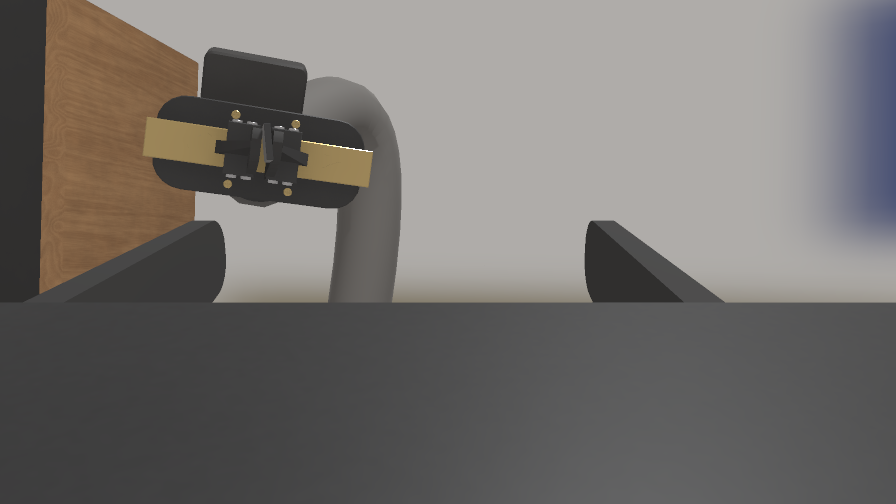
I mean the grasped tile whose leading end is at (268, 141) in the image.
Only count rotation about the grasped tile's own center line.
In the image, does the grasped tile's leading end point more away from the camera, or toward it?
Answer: toward

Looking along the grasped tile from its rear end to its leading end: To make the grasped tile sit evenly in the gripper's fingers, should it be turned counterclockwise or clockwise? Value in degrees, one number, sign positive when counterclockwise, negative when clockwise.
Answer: 12

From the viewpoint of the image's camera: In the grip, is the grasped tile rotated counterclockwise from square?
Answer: yes

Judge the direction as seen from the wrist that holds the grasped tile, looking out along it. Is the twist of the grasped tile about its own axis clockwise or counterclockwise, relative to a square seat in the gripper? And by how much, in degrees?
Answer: clockwise, 12 deg
